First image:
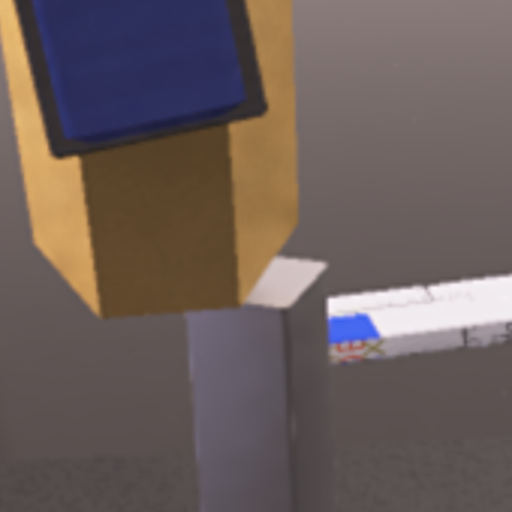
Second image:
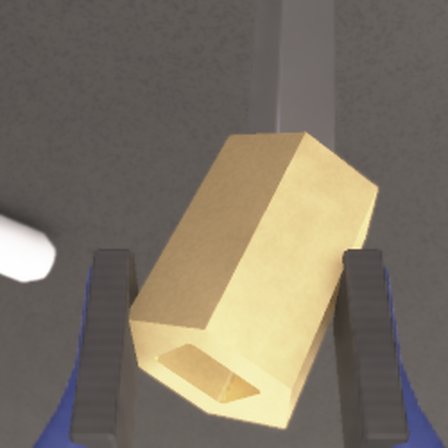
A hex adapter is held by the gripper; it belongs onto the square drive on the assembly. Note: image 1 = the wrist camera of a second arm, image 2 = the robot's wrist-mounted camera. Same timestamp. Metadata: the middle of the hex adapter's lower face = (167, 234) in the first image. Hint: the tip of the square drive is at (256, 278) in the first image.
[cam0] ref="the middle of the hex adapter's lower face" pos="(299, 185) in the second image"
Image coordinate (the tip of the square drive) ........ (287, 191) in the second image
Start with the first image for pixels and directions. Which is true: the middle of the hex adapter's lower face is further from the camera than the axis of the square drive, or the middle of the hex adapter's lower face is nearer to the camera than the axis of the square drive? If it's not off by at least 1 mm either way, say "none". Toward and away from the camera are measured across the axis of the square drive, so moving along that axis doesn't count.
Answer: Further
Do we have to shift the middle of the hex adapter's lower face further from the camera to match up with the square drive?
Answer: No
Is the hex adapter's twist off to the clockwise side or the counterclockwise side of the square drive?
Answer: clockwise
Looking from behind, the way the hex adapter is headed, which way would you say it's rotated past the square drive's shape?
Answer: Clockwise.
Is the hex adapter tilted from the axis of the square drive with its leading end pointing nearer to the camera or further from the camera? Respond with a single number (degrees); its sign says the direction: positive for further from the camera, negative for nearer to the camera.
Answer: 20
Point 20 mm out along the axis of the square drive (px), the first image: (246, 109)
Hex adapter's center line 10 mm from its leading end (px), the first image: (160, 165)
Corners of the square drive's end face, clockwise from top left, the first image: (181, 294), (227, 251), (328, 263), (287, 308)
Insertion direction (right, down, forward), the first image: [0.06, 0.96, 0.29]
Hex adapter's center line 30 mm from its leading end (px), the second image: (226, 334)
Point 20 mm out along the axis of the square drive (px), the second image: (283, 289)
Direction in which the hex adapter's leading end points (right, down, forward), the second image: [0.41, -0.74, 0.54]
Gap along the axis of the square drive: 5.4 mm
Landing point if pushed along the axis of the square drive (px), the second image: (300, 160)
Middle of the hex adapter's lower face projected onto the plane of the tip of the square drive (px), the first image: (170, 279)
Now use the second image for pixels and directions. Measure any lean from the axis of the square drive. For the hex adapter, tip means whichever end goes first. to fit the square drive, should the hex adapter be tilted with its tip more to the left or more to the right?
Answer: left
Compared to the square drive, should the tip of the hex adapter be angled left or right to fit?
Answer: Left.
